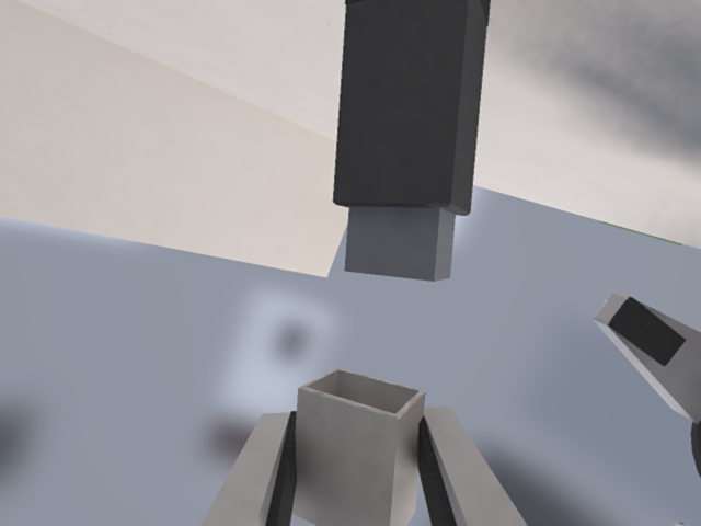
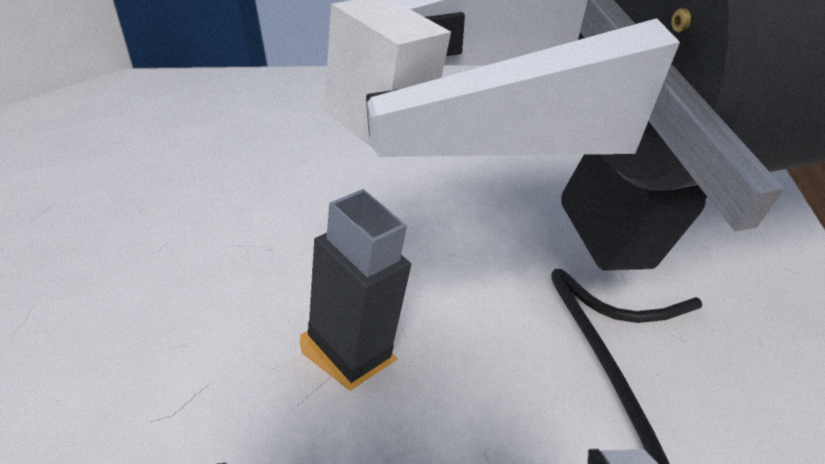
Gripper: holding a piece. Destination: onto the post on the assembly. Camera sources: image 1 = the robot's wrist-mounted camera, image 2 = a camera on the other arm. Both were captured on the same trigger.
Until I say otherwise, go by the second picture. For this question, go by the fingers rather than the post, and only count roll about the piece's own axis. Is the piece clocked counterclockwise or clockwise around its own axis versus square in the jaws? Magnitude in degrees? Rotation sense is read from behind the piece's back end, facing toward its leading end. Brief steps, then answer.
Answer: Across its leading end, its midline runs from (351, 133) to (398, 117)
Square in the fingers, that would run from (345, 124) to (405, 125)
So it's rolled about 29° counterclockwise
Answer: Counterclockwise, 29°

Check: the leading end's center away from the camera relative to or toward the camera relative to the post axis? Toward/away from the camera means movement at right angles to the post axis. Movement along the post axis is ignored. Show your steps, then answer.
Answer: The second picture: leading end at (376, 124), post at (367, 214)
The first picture: leading end at (362, 388), post at (397, 274)
Let g be the gap along the axis, d the offset away from the second picture's camera, and s the offset to the right in the second picture
s ≈ -1.2 mm
In the second picture it looks 24.0 mm out along the axis: 0.77 g + 0.64 d = 24.0
In the first picture it looks -5.8 mm across the axis (right is positive): -0.92 d + 0.4 s = -5.8
Solving: g = 26.4 mm, d = 5.8 mm
Answer: Away

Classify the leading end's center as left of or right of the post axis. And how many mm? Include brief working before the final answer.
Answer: Leading end at (376, 124), post at (367, 214)
Gap along the axis ≈ 26.4 mm
Pushed straight on, it lands at (365, 201)
Its miss has a component of 4.0 px left
Scale that way ≈ 3.39 px/mm
Offset = 4.0 / 3.39 = 1.2 mm
Answer: Left, 1.2 mm
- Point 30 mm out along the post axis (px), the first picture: (387, 405)
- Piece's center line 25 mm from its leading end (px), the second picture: (388, 34)
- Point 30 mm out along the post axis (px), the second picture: (380, 125)
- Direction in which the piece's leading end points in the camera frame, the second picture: [-0.15, 0.74, 0.66]
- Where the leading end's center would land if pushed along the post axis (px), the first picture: (371, 273)

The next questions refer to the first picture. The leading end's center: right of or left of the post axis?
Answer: Left

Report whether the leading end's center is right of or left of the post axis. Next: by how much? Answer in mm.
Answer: Left, 5.8 mm

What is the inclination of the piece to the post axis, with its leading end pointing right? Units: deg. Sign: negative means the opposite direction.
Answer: 0
